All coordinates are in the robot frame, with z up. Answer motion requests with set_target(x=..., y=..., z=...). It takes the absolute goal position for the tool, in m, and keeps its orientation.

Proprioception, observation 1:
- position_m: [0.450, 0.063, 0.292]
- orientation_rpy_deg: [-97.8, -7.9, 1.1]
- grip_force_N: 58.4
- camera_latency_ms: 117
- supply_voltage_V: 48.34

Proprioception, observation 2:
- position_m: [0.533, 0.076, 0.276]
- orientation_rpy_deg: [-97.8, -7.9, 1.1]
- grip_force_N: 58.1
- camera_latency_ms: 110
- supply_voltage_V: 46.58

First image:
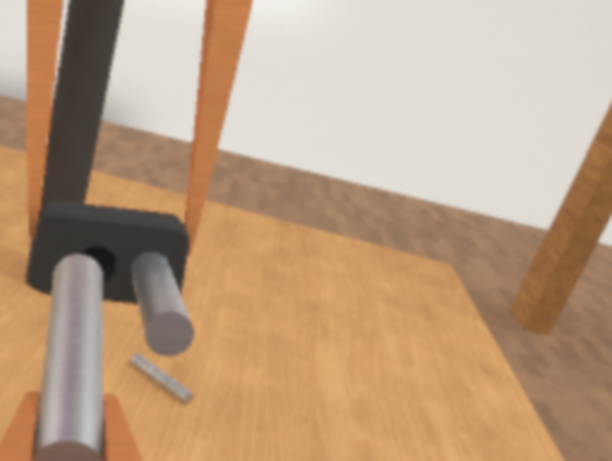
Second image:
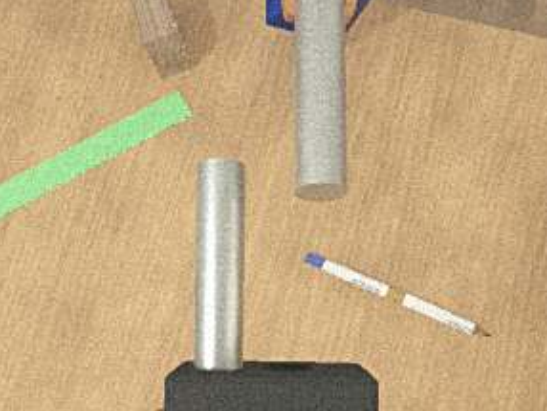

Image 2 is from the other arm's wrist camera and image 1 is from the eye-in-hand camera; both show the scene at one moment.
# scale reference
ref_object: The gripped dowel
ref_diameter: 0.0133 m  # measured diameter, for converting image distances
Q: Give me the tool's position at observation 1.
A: [0.450, 0.063, 0.292]
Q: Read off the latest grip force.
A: 58.1 N
